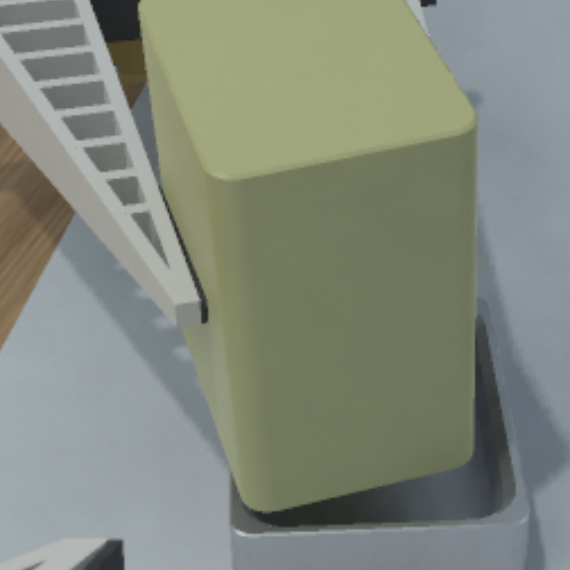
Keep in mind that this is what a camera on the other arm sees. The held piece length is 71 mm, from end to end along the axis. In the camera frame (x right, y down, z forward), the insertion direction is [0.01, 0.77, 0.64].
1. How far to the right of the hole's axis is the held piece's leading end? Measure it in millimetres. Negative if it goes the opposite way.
-9.0
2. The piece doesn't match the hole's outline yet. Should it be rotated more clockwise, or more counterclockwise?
It should be rotated more clockwise.
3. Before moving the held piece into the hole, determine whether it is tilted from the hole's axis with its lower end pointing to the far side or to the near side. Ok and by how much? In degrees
far side, 3.4°
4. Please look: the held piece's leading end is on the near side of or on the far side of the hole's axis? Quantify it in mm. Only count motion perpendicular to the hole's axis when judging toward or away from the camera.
far side, 0.1 mm
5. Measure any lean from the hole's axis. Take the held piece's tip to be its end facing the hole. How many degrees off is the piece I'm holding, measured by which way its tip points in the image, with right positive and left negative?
1.9°
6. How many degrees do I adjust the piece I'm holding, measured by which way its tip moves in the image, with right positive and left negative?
-1.9°
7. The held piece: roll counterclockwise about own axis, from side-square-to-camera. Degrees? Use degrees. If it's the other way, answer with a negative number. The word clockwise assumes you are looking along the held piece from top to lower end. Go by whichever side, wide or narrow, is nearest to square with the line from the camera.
13.3
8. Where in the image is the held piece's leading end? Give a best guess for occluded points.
x=321, y=386
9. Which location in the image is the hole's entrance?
x=369, y=405
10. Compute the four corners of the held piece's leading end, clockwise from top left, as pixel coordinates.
x=180, y=317, x=382, y=273, x=477, y=462, x=250, y=517
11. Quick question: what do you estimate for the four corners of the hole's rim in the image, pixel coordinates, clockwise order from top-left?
x=247, y=314, x=472, y=306, x=509, y=510, x=250, y=520
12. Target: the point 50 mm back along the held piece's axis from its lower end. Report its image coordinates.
x=306, y=165
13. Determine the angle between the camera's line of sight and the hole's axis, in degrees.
50.5°
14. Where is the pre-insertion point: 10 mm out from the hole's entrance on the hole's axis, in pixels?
x=369, y=363
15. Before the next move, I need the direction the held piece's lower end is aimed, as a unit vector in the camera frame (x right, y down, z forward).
[0.04, 0.73, 0.68]
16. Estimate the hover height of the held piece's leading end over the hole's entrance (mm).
4.6 mm
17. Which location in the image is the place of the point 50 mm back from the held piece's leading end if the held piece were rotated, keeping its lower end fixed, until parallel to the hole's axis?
x=316, y=156
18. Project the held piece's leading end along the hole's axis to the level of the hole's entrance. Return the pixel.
x=321, y=405
